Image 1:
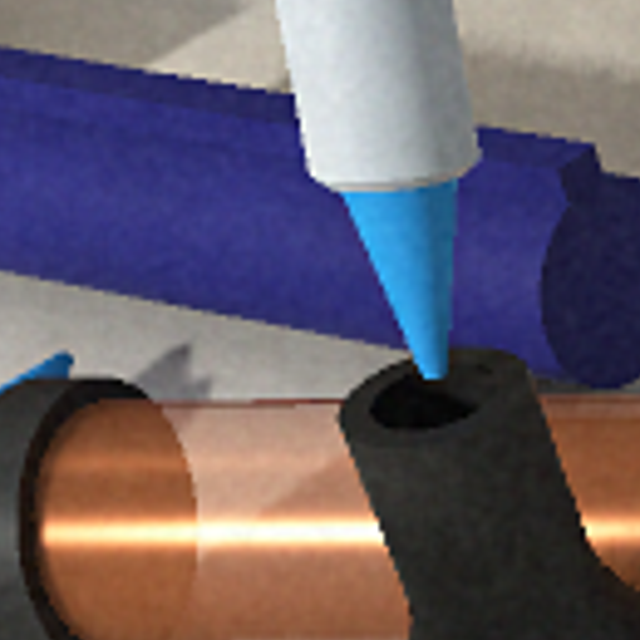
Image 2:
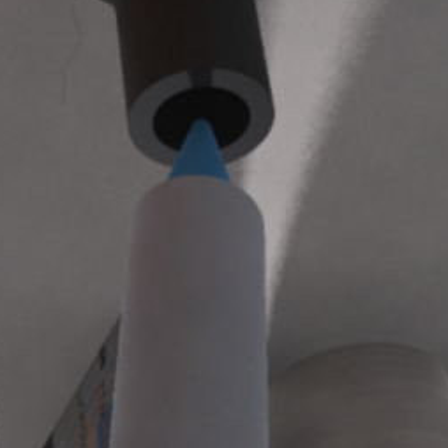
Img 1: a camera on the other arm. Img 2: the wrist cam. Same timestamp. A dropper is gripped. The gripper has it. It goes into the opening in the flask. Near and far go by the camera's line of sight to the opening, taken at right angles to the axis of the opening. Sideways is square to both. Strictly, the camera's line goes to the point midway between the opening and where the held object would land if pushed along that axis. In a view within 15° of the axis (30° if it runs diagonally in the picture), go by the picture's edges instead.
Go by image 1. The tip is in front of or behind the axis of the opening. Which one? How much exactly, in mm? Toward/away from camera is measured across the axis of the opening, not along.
1 mm behind
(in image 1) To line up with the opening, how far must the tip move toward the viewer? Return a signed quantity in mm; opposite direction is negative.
1
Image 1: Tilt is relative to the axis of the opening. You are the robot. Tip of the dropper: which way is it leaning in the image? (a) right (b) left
b
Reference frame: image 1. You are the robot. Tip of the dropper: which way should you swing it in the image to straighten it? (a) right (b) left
a
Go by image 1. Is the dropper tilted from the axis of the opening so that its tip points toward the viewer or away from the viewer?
toward
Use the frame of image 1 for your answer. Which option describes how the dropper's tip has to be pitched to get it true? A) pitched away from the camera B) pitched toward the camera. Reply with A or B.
A
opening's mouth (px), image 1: (434,396)
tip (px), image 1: (435,376)
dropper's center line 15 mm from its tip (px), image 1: (401,195)
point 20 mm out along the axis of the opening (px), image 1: (355,181)
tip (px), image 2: (201,126)
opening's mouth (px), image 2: (201,120)
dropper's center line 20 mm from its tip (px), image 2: (196,246)
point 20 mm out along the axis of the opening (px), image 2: (223,275)
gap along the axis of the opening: 1 mm
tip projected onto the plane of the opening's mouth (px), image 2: (199,115)
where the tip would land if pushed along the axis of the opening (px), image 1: (440,391)
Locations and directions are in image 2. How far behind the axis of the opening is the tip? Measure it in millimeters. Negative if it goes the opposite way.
-1
